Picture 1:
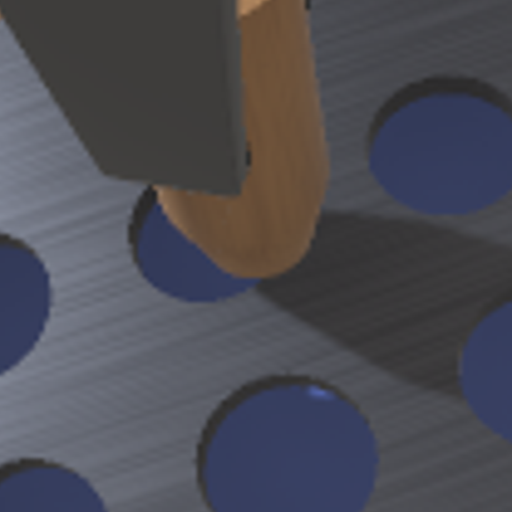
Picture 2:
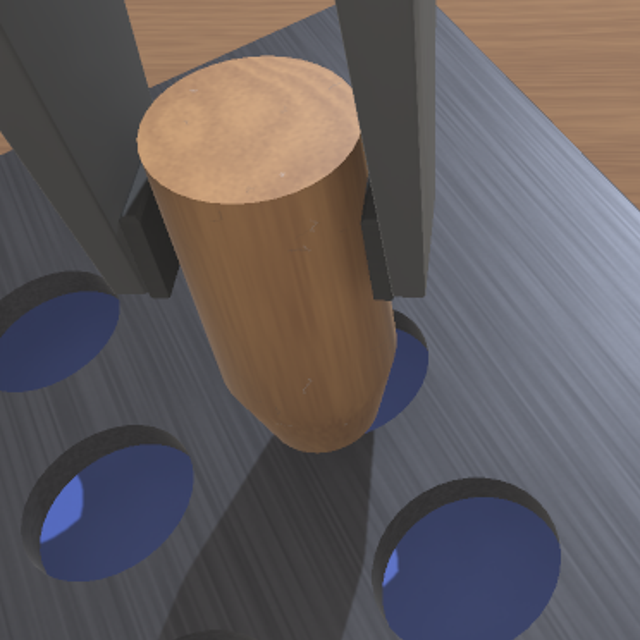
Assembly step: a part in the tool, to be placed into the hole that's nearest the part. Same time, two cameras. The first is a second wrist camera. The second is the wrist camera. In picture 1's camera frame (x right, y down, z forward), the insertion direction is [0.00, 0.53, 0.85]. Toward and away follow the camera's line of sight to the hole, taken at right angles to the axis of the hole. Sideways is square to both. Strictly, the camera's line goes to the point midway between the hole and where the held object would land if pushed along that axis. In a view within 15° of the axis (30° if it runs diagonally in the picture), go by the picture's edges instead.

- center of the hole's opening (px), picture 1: (208, 225)
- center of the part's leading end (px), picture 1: (258, 232)
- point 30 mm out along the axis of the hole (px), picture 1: (159, 127)
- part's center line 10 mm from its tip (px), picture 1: (248, 194)
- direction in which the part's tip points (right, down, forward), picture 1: [-0.02, 0.64, 0.77]
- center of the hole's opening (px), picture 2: (347, 368)
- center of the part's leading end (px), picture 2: (323, 405)
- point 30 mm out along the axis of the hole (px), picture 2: (288, 243)
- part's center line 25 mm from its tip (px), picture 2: (296, 301)
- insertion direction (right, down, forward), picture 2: [0.13, 0.63, 0.76]
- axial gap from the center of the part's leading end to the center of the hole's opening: 4 mm
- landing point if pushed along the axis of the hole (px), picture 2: (331, 419)
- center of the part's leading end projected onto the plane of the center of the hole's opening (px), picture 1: (262, 243)
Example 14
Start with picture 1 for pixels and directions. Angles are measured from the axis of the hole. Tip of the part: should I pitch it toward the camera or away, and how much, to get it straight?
Away, 6.7°
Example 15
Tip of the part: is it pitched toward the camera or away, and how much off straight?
Toward, 6.7°
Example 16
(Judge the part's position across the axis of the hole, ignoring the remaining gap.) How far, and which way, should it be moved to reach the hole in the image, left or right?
7 mm left
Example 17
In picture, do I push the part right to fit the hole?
No
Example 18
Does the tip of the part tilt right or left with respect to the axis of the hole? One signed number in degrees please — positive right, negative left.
-4.9
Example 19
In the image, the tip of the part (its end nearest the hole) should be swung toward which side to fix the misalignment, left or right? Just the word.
right
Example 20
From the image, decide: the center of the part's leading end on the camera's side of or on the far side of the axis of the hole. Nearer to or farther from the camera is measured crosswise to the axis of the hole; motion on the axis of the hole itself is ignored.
camera's side
